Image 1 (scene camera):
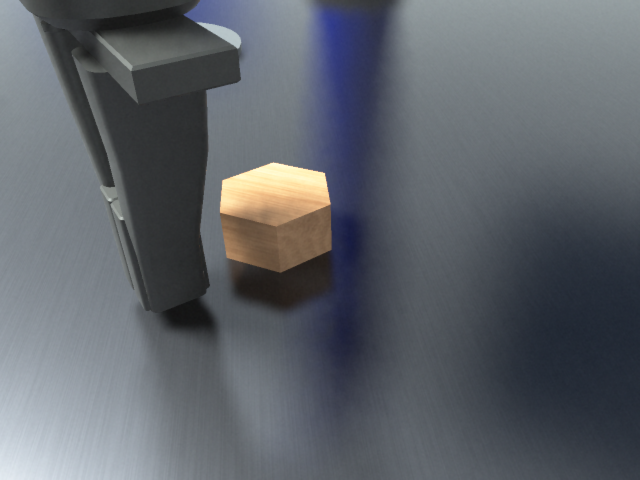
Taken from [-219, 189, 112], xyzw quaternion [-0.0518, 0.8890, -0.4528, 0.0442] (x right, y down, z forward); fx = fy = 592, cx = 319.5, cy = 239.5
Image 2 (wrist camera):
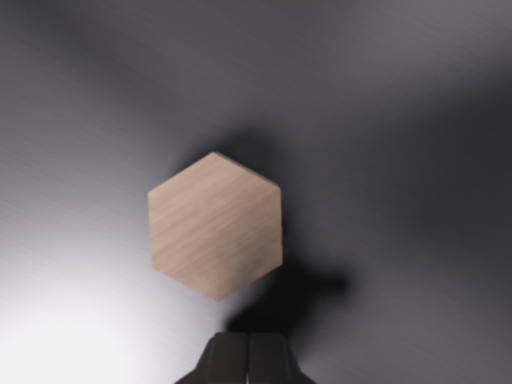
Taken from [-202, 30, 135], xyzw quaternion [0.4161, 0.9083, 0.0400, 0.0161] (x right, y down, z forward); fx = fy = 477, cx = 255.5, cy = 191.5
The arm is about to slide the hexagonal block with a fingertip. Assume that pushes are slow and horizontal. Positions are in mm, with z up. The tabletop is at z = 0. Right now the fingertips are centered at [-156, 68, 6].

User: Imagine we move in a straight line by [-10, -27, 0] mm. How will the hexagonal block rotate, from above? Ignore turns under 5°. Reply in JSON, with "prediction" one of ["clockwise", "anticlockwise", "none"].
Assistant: {"prediction": "clockwise"}

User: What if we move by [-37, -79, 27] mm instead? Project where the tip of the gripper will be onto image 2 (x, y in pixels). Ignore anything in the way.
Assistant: [76, 56]
